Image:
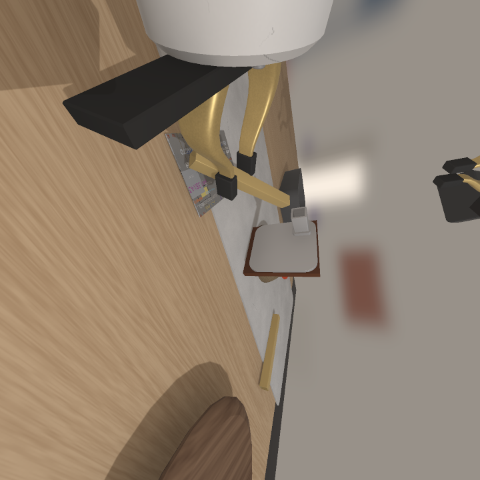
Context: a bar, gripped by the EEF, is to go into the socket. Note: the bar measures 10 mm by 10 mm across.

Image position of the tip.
[285, 201]
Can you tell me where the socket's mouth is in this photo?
[298, 212]
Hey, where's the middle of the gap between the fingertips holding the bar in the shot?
[237, 183]
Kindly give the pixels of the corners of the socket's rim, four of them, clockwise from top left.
[292, 209], [304, 207], [304, 215], [292, 217]
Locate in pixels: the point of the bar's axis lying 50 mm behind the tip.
[247, 183]
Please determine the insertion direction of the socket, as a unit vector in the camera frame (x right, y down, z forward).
[0.38, 0.60, 0.70]
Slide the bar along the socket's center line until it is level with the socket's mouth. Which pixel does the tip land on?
[288, 212]
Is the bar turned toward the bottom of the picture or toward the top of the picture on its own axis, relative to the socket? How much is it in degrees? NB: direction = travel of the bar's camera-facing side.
Hard to tell from this view: somewhere between 9 deg up and 24 deg down. I'd look again from closer, or from another side.
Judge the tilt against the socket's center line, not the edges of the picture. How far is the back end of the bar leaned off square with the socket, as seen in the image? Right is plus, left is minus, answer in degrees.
-28°
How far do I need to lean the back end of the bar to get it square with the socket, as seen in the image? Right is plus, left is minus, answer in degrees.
28°
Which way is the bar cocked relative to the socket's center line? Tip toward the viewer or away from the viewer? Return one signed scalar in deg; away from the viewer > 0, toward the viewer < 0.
+21
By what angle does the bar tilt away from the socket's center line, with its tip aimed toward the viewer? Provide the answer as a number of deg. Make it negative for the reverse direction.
-21
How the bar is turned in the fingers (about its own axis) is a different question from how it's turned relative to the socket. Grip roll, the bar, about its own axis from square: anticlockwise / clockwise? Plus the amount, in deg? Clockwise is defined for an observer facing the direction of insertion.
Can't tell exactly from this view: probably between 8 deg clockwise and 26 deg anticlockwise. I'd look again from closer, or from another side.
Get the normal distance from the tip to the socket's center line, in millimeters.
10.6 mm
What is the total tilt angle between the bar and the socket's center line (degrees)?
35 deg
